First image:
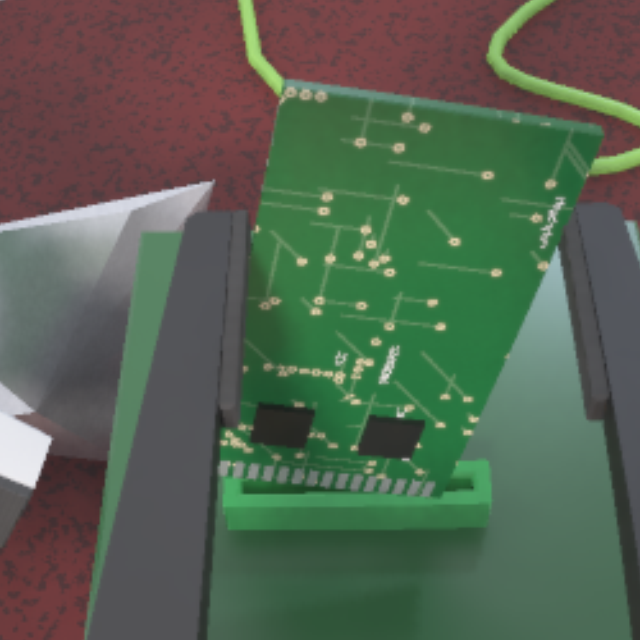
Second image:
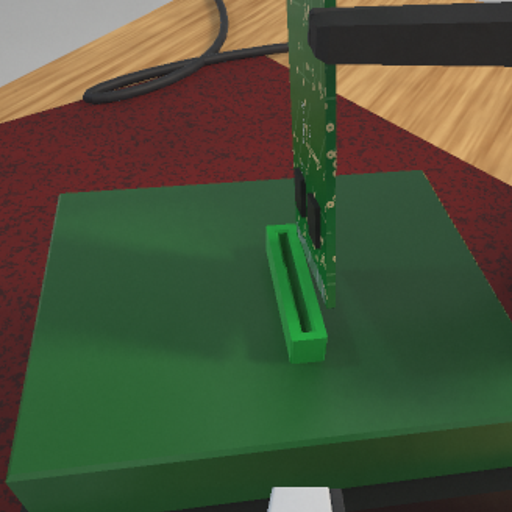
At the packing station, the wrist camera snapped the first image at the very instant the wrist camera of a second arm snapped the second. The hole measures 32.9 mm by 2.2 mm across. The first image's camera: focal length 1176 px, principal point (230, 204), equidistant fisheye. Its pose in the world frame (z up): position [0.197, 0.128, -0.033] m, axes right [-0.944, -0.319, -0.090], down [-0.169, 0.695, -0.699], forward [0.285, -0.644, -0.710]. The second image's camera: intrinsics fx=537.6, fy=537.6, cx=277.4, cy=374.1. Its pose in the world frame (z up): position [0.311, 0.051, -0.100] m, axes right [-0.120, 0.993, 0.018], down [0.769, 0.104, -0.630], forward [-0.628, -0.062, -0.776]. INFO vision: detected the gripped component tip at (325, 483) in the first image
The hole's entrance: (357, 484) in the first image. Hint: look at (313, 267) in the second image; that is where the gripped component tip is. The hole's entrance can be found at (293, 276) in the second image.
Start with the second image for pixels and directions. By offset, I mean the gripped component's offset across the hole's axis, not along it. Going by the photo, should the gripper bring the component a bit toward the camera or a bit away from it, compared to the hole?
A bit away from the camera, 3.5 mm.

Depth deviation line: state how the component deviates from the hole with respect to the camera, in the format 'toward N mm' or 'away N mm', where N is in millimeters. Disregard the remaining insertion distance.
toward 3.5 mm

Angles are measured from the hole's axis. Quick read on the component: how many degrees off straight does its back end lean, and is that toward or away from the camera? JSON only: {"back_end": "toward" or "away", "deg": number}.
{"back_end": "away", "deg": 11.2}

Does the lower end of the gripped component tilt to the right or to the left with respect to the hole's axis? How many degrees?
right, 5.5 degrees

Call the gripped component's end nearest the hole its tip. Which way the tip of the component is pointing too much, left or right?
It points too much to the right.

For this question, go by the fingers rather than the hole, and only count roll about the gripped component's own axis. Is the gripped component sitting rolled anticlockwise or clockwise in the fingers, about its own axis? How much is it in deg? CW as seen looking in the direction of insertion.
anticlockwise, 0.3 degrees

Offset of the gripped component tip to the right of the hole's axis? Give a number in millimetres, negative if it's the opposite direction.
4.1

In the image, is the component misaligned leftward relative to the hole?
No
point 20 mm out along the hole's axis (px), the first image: (356, 404)
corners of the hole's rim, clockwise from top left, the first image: (242, 478), (472, 475), (473, 488), (241, 491)
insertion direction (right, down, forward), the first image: [0.09, 0.70, 0.71]
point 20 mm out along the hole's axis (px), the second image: (298, 195)
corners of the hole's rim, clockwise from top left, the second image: (277, 231), (286, 230), (313, 329), (302, 330)
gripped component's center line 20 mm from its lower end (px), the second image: (311, 169)
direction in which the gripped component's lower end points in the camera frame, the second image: [0.06, 0.77, 0.63]
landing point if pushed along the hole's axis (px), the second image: (312, 288)
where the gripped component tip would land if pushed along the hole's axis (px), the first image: (326, 504)

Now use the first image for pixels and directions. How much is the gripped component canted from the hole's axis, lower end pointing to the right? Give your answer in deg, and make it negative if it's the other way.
-12.2

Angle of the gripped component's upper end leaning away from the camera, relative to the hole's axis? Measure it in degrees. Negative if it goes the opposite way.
2.7

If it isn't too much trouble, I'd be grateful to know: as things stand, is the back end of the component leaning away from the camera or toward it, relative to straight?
Away
